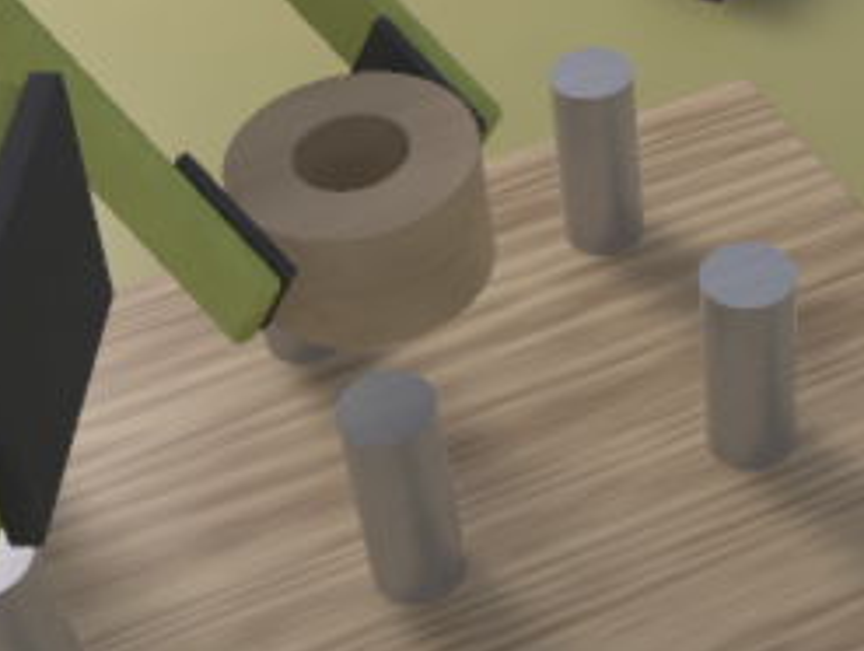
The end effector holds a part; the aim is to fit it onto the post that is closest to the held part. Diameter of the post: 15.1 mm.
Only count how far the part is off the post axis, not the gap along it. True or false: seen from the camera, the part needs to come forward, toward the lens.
True

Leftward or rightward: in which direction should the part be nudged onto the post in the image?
Leftward

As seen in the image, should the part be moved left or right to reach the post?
Left
